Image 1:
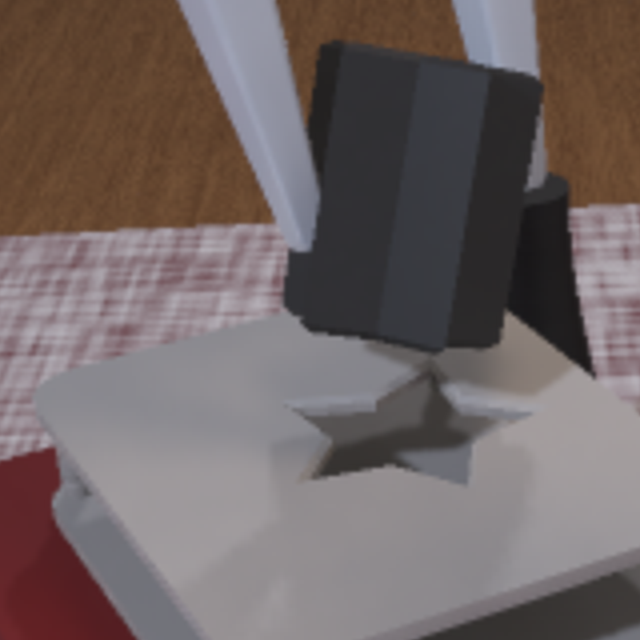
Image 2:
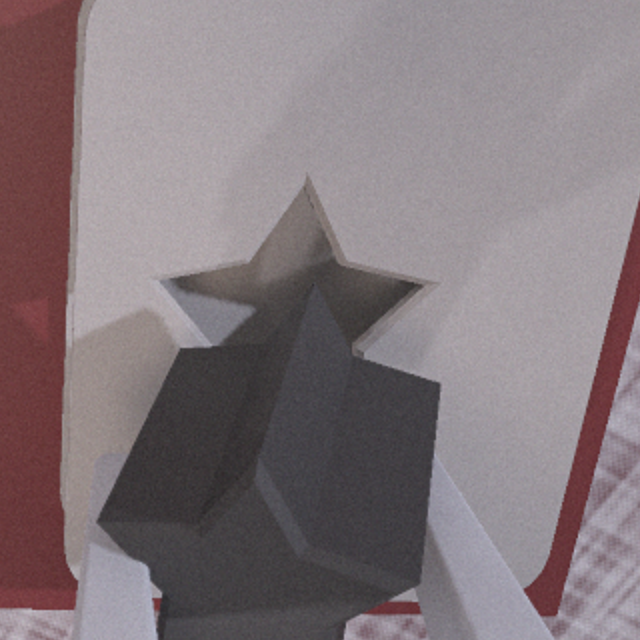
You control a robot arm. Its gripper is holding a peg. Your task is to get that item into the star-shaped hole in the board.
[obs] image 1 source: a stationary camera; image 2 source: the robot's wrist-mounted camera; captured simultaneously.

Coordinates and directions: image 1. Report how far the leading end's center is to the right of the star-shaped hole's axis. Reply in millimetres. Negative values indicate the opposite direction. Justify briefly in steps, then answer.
Leading end at (384, 335), star-shaped hole at (406, 424)
Gap along the axis ≈ 13.1 mm
Pushed straight in, it lands at (390, 409)
Its miss has a component of 14.0 px left
Scale that way ≈ 6.35 px/mm
Offset = 14.0 / 6.35 = 2.2 mm
Answer: -2.2
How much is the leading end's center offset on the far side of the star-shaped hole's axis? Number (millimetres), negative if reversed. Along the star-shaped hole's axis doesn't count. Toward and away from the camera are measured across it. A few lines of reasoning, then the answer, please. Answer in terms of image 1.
Image 1: leading end at (384, 335), star-shaped hole at (406, 424)
Image 2: leading end at (303, 395), star-shaped hole at (288, 326)
Let g be the gap along the axis, d the offset away from image 1's camera, and s the offset to the right in image 1
s ≈ -2.2 mm
In image 1 it looks 14.1 mm out along the axis: 0.88 g + 0.48 d = 14.1
In image 2 it looks -3.9 mm across the axis (right is positive): -0.89 d - 0.46 s = -3.9
Solving: g = 13.0 mm, d = 5.5 mm
Answer: 5.5
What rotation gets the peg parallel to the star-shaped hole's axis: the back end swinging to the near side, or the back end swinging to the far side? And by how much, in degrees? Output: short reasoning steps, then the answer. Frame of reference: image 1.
If it were straight, the peg would be seen about 64° from end-on
It's seen about 83° from end-on
Its back end leans 83 - 64 = 19° to the far side, so its leading end points to the near side
Answer: near side, 19 deg
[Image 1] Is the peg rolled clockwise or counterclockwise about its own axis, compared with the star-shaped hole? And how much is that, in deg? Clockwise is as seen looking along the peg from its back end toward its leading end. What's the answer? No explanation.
counterclockwise, 2 deg
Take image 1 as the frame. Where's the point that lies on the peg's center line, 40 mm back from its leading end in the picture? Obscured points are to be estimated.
(425, 75)
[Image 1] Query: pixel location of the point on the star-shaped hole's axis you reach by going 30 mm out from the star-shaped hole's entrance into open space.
(391, 248)
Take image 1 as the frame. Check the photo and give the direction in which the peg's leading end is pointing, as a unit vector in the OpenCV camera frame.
[-0.17, 0.96, 0.21]
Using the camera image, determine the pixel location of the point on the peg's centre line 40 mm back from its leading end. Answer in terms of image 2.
(249, 580)
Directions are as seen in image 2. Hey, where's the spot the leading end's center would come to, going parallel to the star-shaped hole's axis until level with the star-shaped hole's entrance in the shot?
(282, 363)
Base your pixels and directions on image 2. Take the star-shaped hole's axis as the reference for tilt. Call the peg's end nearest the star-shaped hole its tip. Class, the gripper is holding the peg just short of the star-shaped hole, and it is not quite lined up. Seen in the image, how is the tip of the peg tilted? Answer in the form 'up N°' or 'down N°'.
up 11°
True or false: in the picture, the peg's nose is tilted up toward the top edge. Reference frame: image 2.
True
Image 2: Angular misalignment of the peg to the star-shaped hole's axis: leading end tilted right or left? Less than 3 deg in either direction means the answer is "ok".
right
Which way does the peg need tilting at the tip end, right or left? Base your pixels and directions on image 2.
Left
